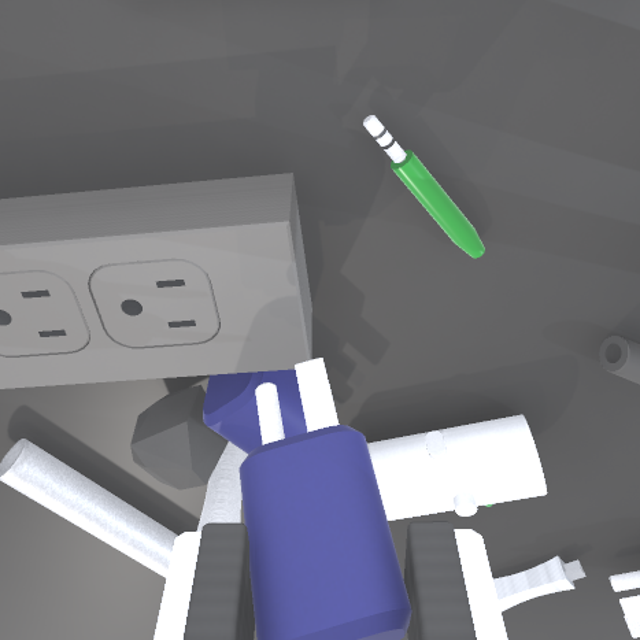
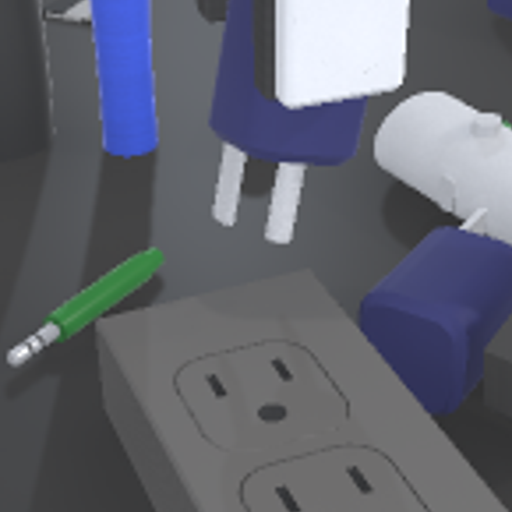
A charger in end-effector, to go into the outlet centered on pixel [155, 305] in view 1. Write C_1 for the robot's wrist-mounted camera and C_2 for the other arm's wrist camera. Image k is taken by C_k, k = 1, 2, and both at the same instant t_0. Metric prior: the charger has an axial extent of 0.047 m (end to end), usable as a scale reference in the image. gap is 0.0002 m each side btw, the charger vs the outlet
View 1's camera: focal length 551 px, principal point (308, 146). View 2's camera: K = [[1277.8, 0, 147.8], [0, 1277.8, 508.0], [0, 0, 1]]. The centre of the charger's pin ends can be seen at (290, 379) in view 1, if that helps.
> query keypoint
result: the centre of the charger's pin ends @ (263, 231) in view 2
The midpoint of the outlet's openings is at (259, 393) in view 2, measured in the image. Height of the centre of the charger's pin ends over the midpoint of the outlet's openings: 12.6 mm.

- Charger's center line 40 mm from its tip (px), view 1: (332, 600)
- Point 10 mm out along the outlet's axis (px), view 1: (143, 337)
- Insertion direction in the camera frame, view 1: [0.01, -0.45, 0.89]
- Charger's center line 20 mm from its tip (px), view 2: (283, 125)
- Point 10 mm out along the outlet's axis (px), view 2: (259, 347)
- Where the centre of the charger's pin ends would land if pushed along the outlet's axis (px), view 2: (263, 287)
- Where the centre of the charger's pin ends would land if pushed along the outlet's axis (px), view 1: (292, 337)

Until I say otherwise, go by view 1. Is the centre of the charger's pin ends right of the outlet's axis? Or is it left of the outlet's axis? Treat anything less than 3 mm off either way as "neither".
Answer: Right

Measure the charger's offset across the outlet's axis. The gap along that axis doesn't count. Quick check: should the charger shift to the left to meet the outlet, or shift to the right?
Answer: It should shift to the left.

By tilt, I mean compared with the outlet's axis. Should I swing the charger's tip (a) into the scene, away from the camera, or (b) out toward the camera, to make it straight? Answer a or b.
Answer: a

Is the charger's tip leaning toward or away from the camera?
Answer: It's leaning toward the camera.

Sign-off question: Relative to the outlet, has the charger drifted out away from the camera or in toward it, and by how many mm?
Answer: Out away from the camera, 2.7 mm

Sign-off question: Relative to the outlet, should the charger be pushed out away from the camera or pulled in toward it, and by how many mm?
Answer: In toward the camera, 2.7 mm

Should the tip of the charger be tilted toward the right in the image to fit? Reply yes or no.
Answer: yes

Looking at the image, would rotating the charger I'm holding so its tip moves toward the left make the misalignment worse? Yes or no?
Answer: Yes
